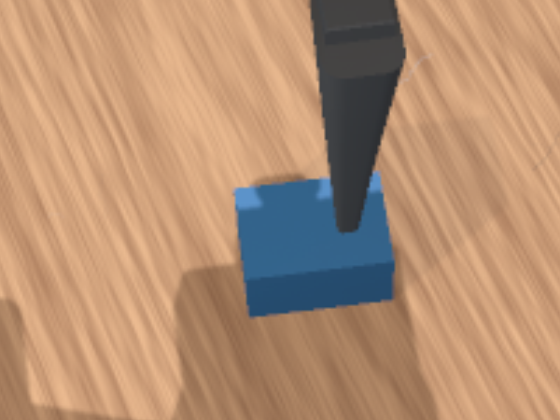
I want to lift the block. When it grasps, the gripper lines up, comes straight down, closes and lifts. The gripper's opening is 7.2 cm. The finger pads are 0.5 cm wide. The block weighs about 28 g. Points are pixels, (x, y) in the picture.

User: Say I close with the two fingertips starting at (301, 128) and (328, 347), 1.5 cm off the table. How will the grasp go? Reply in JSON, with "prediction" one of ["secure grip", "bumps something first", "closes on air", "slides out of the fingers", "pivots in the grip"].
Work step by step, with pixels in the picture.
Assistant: Way in: clear.
The fingers overlap it by 1.0 cm from their tips.
Width at the pads: 2.9 cm
Once gripped, the pads press on it head-on.
Weight: about 28 g
Center of mass: (313, 244), 0.1 cm horizontally from the middle of where it's gripped
The pads can hold that.
Answer: {"prediction": "secure grip"}
